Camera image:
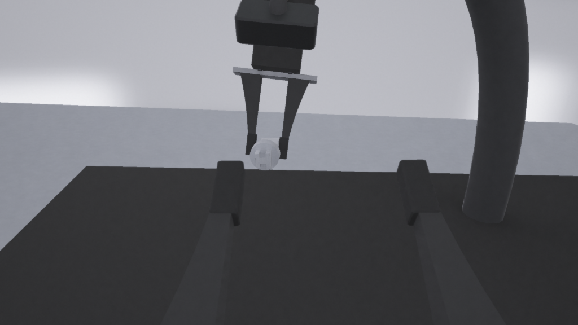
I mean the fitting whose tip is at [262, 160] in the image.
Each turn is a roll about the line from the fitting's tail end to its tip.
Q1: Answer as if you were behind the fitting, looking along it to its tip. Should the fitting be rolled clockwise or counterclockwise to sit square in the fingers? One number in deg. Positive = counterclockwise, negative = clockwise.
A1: 9
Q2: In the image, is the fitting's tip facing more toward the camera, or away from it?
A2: Toward
